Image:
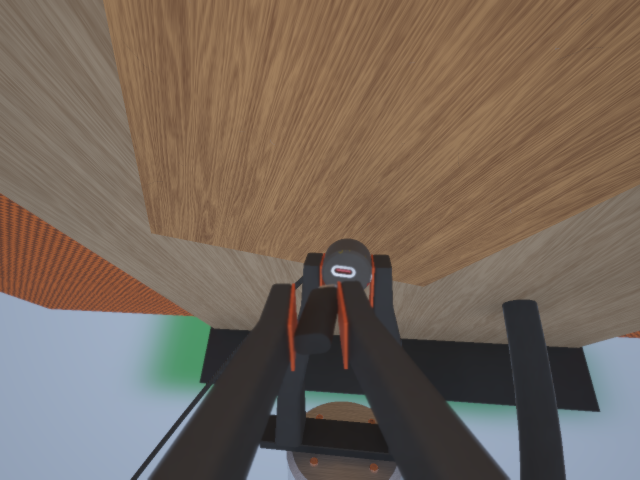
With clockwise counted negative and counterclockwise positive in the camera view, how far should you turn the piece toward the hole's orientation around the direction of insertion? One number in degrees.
-20°
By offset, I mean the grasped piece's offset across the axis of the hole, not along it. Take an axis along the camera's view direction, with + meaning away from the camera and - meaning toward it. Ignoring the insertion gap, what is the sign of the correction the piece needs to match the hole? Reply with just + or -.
-
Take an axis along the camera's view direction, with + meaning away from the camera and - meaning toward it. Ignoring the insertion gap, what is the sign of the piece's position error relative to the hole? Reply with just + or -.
+
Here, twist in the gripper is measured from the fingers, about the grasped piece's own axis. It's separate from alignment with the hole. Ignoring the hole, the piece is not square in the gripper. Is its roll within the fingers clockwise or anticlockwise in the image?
Anticlockwise
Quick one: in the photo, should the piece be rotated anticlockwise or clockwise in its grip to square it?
It should be rotated clockwise in its grip.
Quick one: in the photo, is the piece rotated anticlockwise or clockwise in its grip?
It's rotated anticlockwise in its grip.
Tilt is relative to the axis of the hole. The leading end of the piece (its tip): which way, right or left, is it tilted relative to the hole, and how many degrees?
Right, 3°
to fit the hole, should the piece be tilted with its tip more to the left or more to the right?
left
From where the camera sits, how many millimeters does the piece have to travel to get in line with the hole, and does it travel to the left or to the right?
6 mm, to the right
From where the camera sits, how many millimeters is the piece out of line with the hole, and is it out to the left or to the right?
6 mm, to the left
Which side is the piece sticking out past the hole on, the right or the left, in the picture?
left
